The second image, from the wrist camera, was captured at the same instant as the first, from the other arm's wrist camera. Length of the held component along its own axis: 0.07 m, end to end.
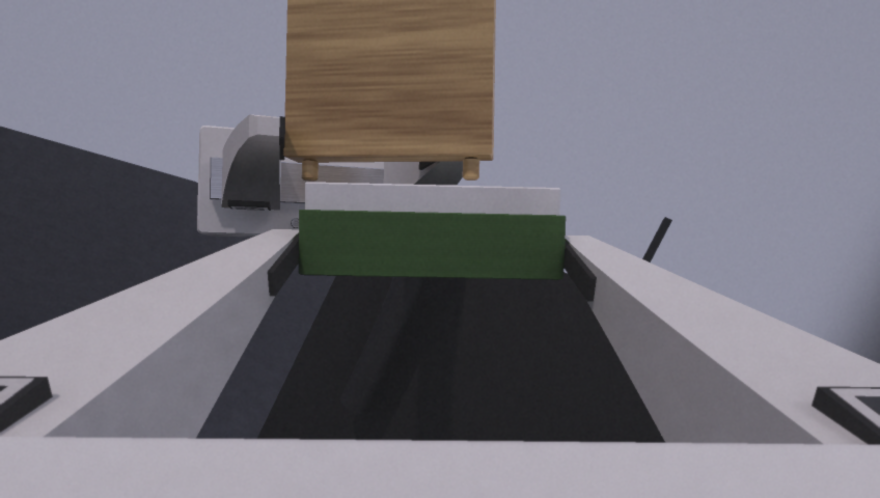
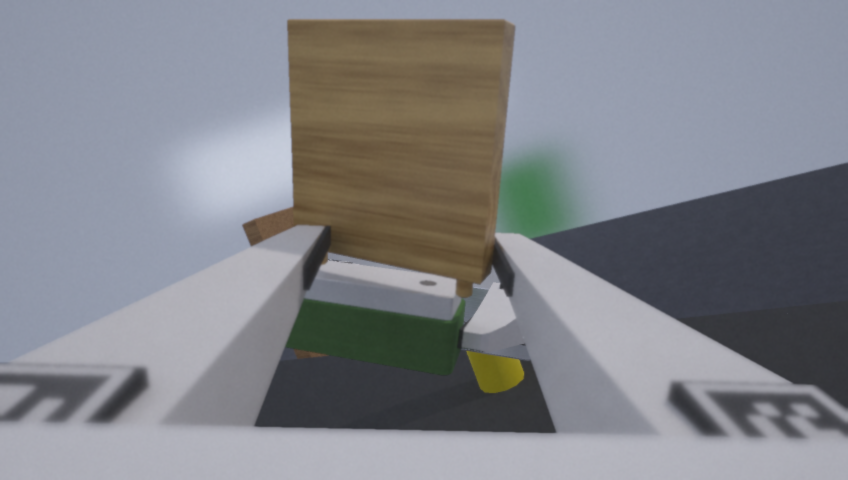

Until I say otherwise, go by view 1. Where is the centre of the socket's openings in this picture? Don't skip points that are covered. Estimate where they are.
x=433, y=186
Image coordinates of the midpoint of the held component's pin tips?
x=388, y=180
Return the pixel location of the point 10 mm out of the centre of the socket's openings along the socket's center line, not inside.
x=434, y=150
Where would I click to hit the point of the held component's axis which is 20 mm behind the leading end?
x=389, y=111
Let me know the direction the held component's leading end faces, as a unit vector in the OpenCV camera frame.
[-0.02, 1.00, -0.02]
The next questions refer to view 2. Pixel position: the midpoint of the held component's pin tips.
x=387, y=278
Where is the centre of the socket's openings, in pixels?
x=354, y=272
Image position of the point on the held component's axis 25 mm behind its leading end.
x=389, y=196
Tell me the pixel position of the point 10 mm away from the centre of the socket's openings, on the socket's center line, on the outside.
x=355, y=242
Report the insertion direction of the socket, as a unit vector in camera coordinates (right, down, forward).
[-0.07, 0.97, 0.23]
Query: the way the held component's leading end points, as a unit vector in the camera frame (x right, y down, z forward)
[-0.05, 0.95, 0.31]
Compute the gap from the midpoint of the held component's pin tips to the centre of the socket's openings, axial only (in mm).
2.0
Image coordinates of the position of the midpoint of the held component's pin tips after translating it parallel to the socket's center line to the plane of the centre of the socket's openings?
x=387, y=284
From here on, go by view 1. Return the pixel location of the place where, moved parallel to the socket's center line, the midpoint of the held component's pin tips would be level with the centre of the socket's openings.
x=388, y=187
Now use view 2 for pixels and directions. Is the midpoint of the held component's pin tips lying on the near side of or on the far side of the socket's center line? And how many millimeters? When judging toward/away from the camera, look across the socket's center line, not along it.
10.8 mm to the near side
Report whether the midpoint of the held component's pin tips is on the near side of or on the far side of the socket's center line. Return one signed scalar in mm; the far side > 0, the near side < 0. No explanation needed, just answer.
-10.8
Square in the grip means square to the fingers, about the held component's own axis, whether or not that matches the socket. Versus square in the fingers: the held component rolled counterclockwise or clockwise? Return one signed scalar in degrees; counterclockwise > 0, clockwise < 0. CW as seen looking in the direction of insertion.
-26
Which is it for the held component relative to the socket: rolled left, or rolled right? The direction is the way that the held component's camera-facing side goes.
Left
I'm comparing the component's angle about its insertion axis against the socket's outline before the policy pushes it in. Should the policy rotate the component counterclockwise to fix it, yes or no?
Yes.
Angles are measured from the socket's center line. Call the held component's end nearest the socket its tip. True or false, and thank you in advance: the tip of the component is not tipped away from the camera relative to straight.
False
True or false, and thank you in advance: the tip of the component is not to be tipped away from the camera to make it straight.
True
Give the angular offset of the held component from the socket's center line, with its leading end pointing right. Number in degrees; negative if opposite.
+1
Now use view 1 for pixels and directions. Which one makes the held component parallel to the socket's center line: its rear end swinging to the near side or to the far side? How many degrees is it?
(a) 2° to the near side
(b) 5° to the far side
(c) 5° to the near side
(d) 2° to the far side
c
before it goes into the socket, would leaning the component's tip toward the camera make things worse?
yes
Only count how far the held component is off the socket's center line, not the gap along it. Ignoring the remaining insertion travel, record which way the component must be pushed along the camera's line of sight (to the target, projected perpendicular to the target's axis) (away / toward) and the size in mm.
Toward, 7.4 mm
